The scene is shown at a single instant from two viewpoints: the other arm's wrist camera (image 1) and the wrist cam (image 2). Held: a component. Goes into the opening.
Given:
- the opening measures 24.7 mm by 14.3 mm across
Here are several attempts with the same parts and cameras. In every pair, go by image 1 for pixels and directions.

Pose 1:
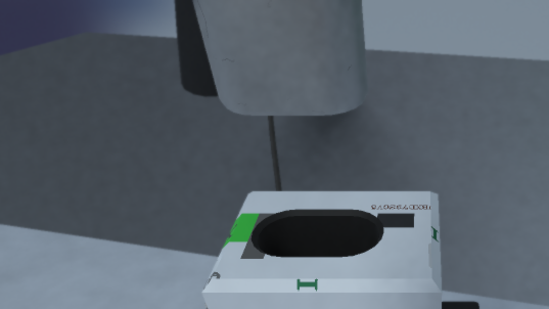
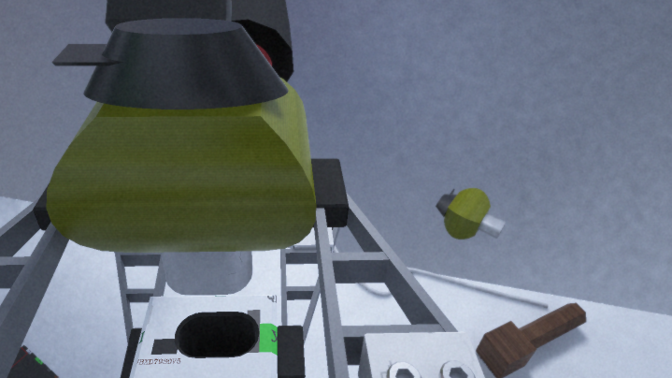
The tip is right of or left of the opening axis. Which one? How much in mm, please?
0.0 mm
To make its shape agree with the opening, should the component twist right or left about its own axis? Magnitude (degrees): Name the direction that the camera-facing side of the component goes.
0.0°
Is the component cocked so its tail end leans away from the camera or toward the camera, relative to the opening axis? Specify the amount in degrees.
0.0°
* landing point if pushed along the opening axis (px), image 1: x=318, y=231
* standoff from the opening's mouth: 27.6 mm

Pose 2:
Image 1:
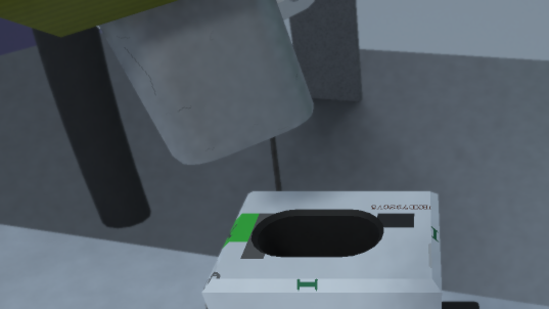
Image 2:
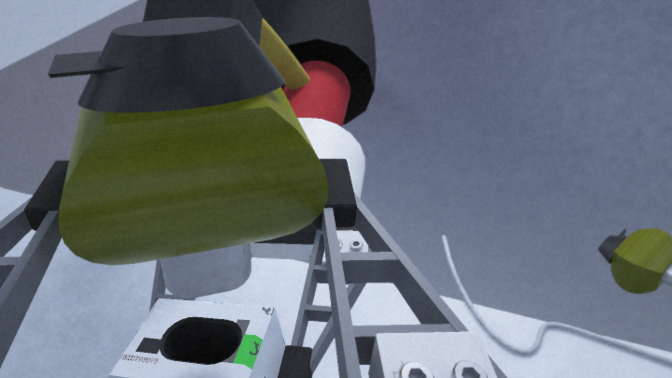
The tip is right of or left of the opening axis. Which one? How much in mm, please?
left, 8.8 mm
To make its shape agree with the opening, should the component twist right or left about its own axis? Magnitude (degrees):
left, 29.2°
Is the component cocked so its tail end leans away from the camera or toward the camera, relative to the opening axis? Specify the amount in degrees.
away, 7.5°
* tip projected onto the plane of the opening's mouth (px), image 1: x=274, y=242
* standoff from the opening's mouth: 23.1 mm

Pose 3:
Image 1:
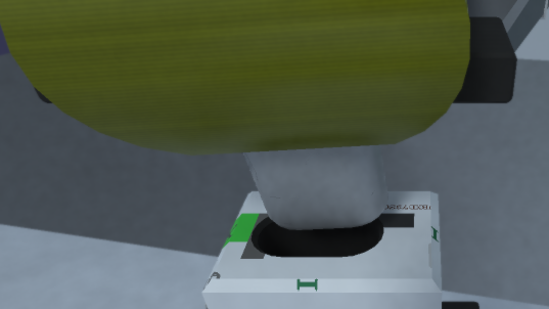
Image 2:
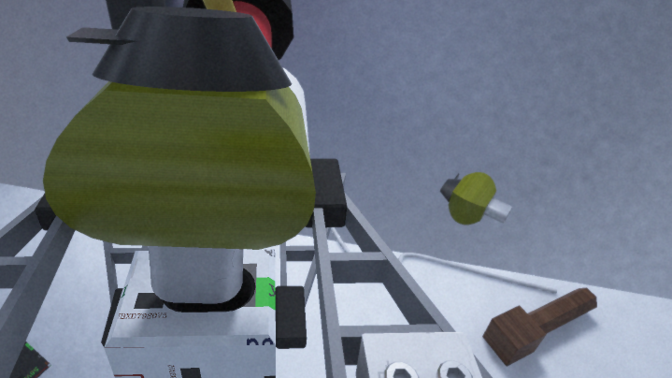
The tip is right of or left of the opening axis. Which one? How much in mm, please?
right, 2.9 mm
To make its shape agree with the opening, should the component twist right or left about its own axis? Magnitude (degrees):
0.0°
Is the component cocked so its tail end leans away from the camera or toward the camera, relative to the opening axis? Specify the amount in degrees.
toward, 7.4°
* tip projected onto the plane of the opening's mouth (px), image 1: x=331, y=223
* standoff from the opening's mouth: 4.5 mm

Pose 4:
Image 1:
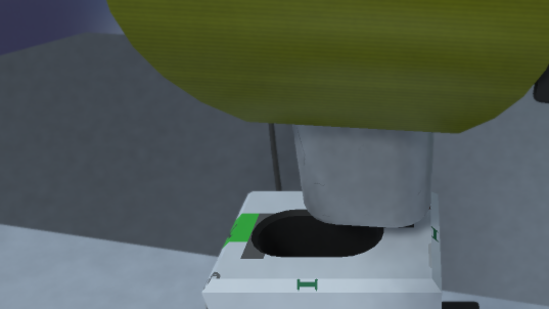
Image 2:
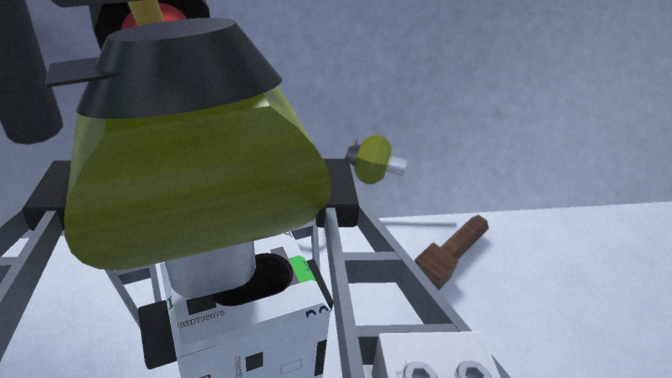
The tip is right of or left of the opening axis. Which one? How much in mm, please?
right, 10.3 mm
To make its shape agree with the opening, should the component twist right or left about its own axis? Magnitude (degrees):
right, 3.2°
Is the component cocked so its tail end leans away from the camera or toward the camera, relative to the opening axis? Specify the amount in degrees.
toward, 0.7°
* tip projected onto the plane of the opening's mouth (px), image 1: x=370, y=231
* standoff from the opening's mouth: 6.2 mm
